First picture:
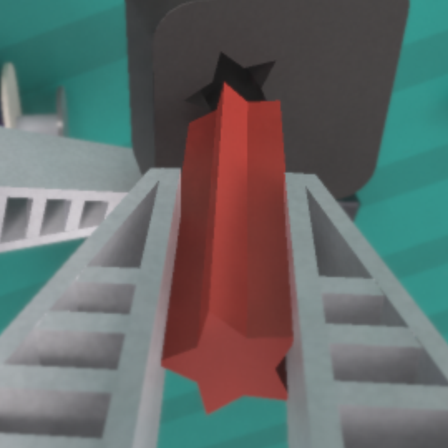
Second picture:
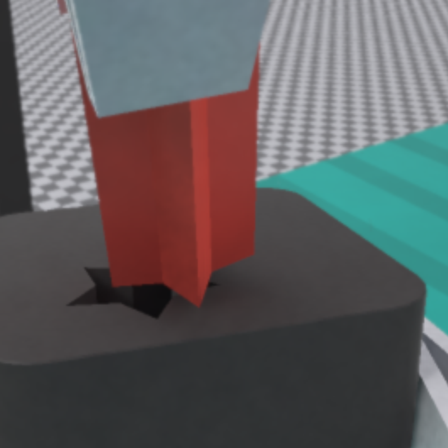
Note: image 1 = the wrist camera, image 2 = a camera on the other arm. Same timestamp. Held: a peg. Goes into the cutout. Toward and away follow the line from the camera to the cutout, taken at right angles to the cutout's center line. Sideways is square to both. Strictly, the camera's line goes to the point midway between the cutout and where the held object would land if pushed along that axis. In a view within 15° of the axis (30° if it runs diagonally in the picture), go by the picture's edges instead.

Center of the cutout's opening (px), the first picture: (234, 92)
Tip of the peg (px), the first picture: (238, 124)
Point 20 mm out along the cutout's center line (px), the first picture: (292, 185)
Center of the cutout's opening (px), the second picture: (139, 285)
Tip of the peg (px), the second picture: (178, 254)
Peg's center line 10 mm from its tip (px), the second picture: (171, 161)
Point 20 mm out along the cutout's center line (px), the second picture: (124, 50)
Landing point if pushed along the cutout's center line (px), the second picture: (179, 280)
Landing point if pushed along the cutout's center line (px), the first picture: (232, 114)
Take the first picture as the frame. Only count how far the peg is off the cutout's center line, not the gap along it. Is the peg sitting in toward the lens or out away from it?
out
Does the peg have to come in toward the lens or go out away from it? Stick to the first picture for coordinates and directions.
in
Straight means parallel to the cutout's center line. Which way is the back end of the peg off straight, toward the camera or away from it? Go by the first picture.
Toward the camera, by 15.6°.
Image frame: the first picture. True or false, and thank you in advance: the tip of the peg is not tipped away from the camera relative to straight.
False
